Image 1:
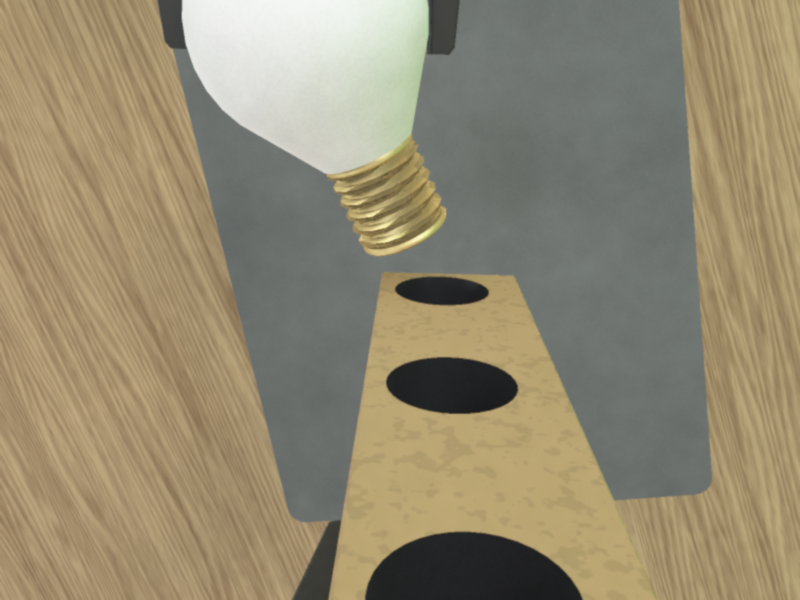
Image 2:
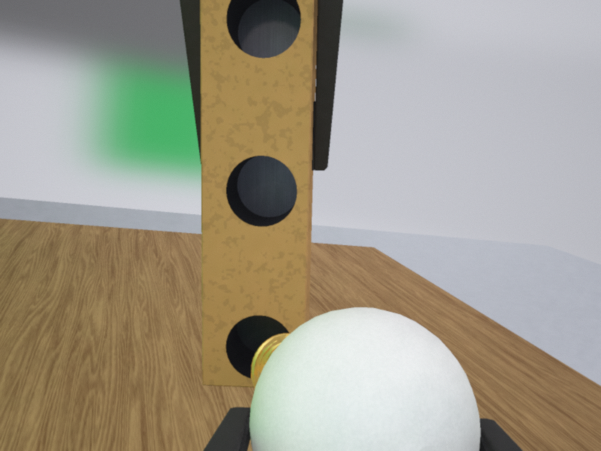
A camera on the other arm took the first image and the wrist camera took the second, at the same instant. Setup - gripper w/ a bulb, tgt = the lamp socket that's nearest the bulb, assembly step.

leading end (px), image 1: (405, 232)
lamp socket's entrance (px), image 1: (441, 290)
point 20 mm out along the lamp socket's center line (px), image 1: (444, 221)
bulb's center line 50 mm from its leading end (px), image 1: (326, 63)
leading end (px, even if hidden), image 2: (283, 367)
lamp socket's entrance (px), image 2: (259, 347)
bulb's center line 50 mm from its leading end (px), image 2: (345, 409)
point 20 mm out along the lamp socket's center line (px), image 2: (252, 369)
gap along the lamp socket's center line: 0.016 m
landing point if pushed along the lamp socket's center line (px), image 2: (286, 349)
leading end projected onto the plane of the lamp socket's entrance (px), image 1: (404, 288)

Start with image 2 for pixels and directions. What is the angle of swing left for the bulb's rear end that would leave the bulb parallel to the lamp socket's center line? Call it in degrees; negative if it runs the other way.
22

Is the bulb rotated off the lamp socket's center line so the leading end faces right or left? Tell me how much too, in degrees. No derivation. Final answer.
left, 22°

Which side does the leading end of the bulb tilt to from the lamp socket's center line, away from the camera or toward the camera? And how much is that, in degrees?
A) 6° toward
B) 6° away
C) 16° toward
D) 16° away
D

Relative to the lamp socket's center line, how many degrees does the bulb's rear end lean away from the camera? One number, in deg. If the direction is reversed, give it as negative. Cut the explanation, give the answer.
-16
